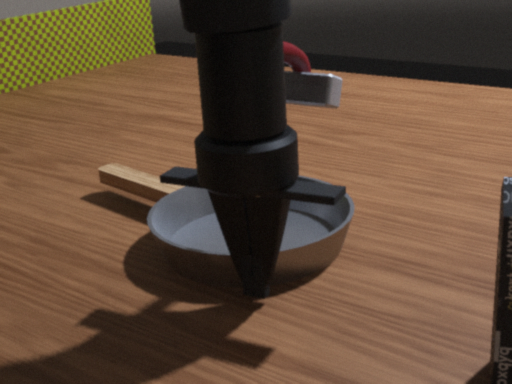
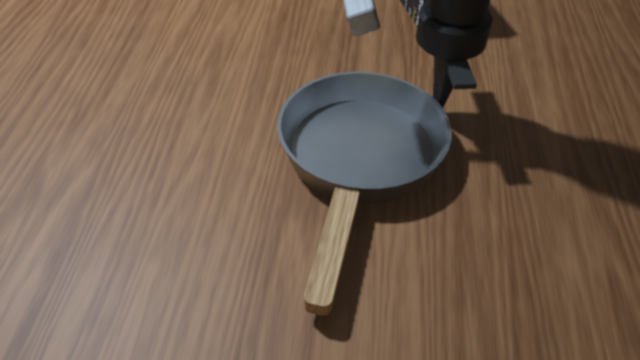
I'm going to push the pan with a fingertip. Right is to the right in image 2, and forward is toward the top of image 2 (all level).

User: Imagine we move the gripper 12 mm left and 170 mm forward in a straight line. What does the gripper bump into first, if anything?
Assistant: The carton
